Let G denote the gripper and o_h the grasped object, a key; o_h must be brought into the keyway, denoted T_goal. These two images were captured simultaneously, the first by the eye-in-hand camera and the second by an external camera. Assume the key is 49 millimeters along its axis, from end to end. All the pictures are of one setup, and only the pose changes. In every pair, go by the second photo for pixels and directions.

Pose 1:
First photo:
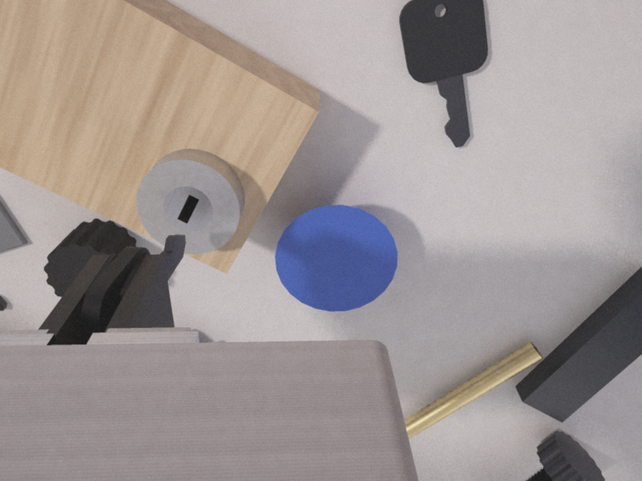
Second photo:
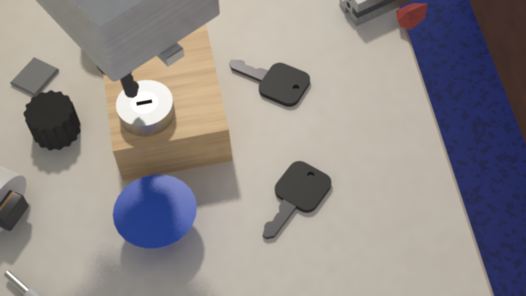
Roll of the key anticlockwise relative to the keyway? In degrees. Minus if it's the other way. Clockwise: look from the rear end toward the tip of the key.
+27
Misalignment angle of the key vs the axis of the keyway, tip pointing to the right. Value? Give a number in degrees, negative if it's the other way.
+2
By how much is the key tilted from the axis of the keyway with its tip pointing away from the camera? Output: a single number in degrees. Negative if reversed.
-4
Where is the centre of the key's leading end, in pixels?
x=134, y=95
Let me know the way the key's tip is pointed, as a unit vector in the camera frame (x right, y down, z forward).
[0.08, 0.59, 0.80]

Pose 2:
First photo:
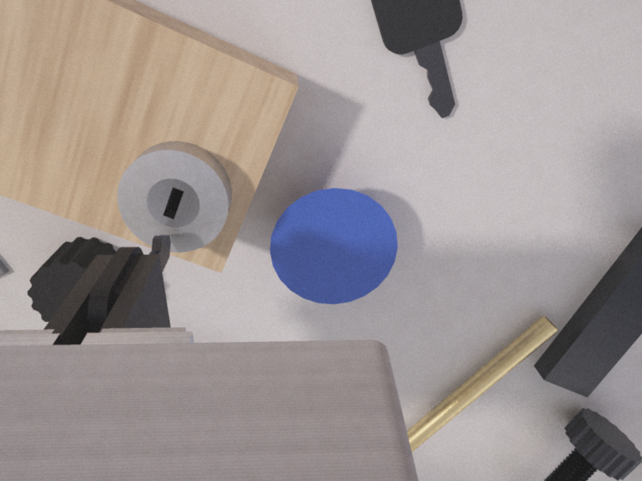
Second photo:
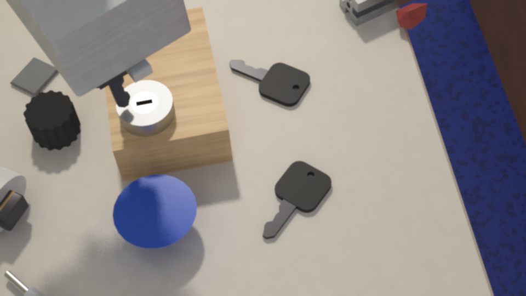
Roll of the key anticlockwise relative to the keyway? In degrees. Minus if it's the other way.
+24
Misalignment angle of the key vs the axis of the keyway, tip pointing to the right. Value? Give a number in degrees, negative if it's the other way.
+4
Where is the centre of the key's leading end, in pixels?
x=125, y=104
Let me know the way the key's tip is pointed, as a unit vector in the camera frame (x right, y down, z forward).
[0.09, 0.53, 0.84]

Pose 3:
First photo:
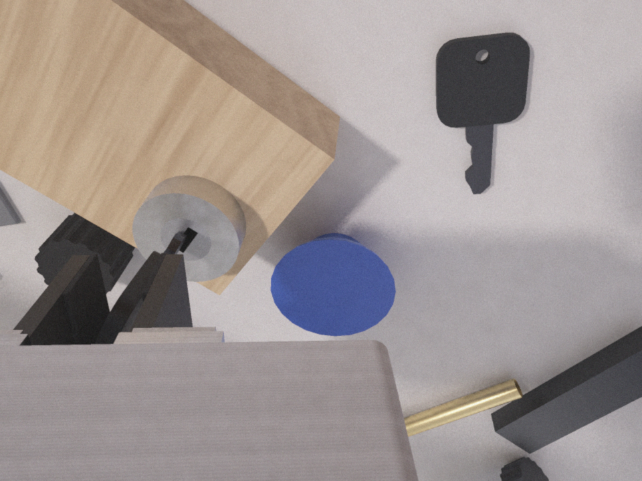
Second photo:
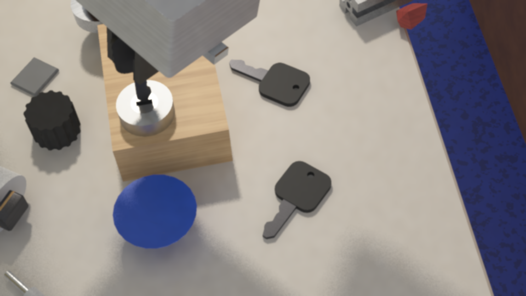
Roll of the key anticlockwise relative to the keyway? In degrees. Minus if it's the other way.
+8
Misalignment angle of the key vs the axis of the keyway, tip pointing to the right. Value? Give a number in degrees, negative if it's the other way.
-5
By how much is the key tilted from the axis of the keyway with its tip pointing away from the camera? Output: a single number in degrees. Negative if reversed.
-3
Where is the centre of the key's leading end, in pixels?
x=144, y=99
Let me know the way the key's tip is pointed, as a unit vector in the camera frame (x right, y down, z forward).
[-0.03, 0.61, 0.79]

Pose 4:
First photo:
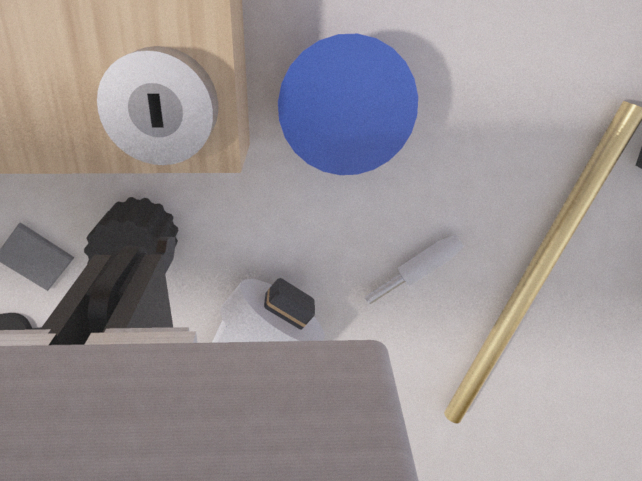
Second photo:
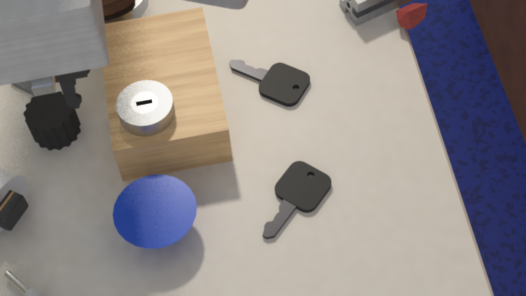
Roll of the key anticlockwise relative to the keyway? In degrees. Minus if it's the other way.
-3
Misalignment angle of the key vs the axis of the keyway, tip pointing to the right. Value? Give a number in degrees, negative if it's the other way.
-1
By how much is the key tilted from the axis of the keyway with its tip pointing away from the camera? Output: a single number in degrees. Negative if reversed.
-2
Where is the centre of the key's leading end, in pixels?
x=76, y=106
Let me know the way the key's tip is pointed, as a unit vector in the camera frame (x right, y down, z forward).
[0.03, 0.58, 0.81]

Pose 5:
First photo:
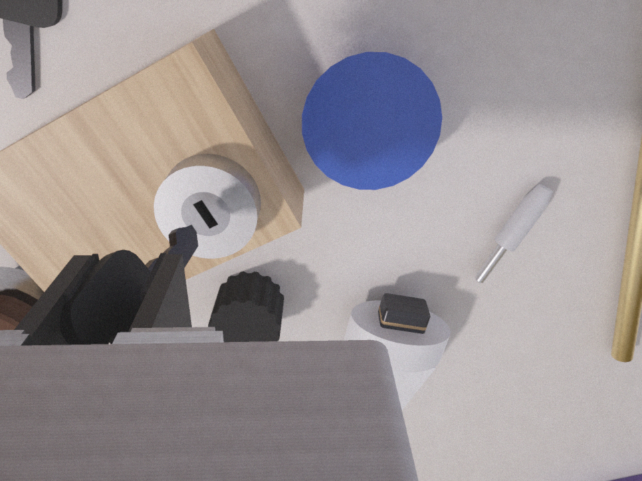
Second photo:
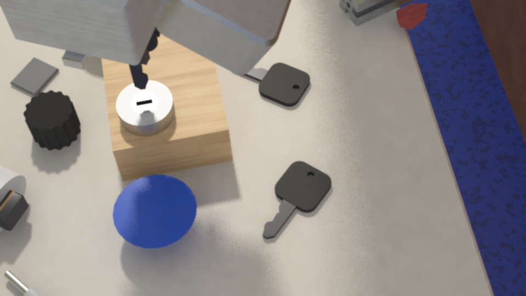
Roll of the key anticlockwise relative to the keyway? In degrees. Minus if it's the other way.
-1
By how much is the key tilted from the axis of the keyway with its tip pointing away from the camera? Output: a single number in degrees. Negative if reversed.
-10
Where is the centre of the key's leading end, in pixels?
x=143, y=88
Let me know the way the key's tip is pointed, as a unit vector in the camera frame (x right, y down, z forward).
[0.08, 0.68, 0.73]
